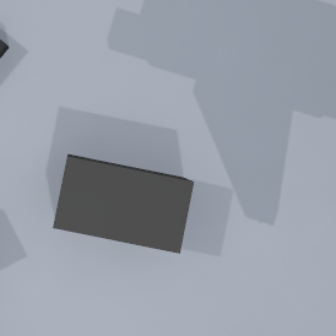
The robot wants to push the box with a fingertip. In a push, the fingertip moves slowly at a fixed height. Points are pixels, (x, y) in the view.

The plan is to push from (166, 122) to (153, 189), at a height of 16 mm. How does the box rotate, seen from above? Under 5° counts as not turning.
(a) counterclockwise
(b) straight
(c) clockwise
c
